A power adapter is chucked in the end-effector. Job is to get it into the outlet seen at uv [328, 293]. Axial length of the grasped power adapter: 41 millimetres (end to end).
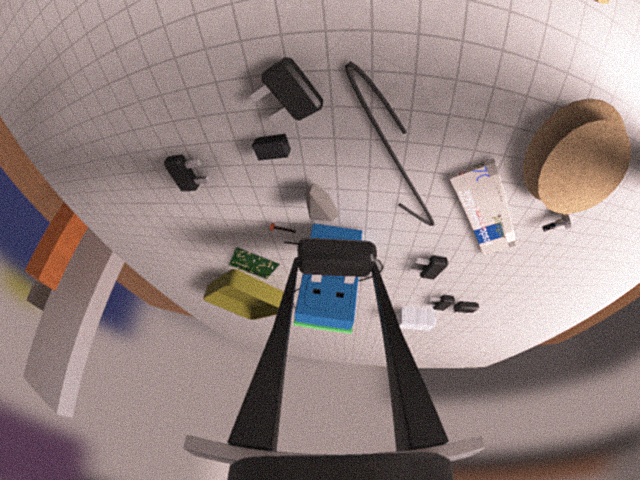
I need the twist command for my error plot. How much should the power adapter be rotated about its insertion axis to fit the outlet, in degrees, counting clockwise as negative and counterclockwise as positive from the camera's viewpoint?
-6°
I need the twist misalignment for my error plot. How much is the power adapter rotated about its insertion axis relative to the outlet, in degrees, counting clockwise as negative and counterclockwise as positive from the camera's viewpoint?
6°
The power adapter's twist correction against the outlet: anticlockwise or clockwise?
The twist correction is clockwise.
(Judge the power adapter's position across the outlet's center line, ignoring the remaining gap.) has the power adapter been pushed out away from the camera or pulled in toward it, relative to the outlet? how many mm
pulled in toward the camera, 18.3 mm
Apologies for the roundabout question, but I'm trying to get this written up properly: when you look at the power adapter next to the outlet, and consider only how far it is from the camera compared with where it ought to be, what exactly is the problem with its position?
It's too close to the camera
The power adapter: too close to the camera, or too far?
Too close
